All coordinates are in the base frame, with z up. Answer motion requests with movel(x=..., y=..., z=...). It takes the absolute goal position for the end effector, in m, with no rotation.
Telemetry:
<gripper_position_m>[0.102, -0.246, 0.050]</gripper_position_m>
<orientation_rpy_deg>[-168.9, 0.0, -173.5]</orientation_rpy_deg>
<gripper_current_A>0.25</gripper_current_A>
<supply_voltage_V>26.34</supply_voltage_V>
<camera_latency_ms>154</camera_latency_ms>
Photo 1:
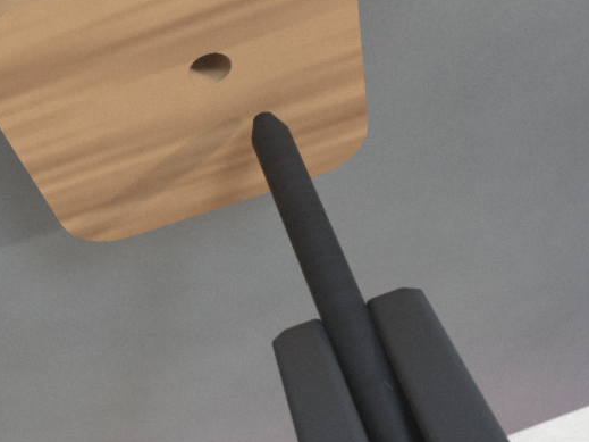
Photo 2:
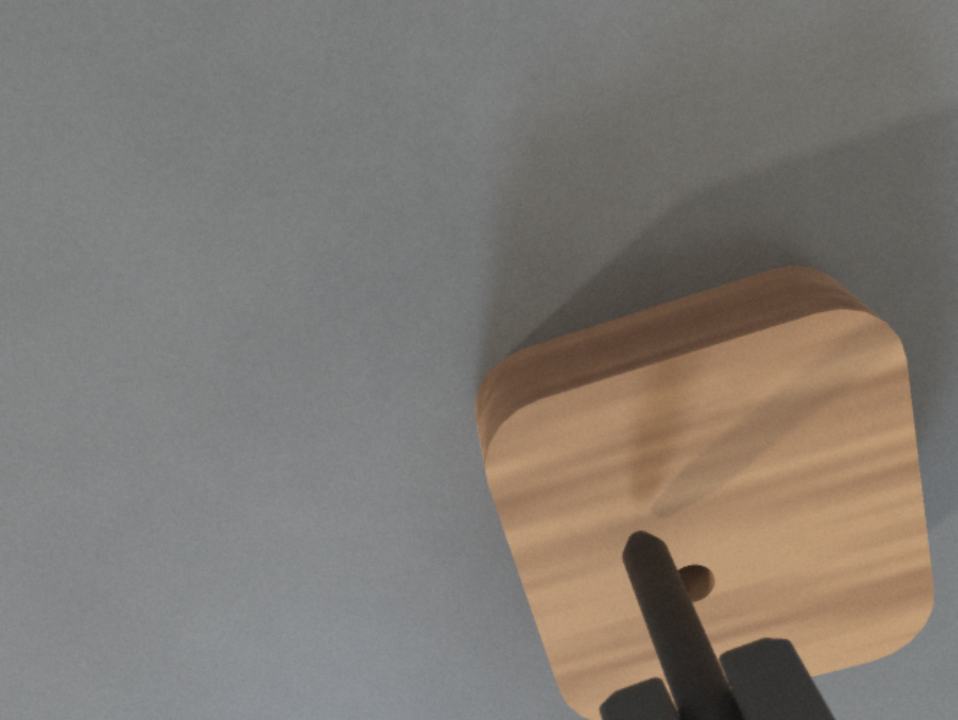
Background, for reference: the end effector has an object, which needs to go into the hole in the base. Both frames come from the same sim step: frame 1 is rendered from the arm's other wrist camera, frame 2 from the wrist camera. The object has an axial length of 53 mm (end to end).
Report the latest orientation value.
[-168.9, 0.0, -173.5]
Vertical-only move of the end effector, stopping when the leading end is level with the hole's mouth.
movel(x=0.102, y=-0.246, z=0.047)
